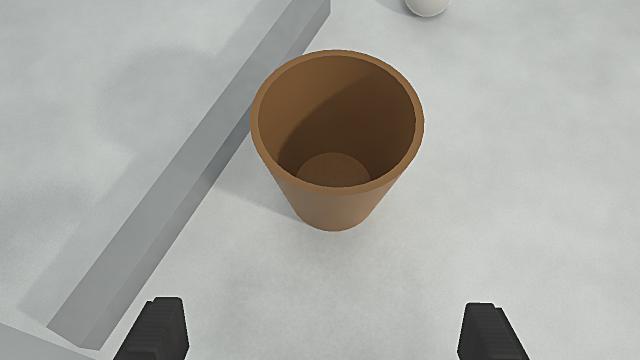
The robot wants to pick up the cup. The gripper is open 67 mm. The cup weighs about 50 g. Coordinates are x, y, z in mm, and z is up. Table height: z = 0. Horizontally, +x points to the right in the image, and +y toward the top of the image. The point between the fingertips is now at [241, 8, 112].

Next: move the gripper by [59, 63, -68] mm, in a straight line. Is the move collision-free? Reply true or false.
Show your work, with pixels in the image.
Path of the gripper's tip: [323, 325] to [452, 199]
Height above the table: 112 mm to 44 mm
After 82 mm, a finger hits the cup at [334, 199].
Answer: false

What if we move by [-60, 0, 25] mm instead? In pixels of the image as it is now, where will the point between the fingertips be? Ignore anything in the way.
[10, 308]

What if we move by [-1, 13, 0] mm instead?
[319, 273]
